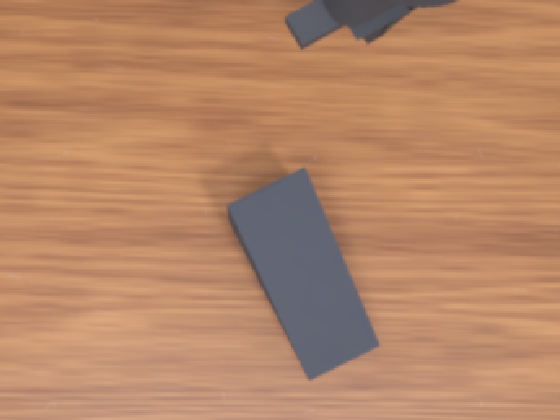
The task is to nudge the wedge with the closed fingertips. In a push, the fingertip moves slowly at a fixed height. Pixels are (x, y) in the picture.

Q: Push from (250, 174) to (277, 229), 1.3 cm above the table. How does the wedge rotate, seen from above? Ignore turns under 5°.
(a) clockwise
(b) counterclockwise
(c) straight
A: c
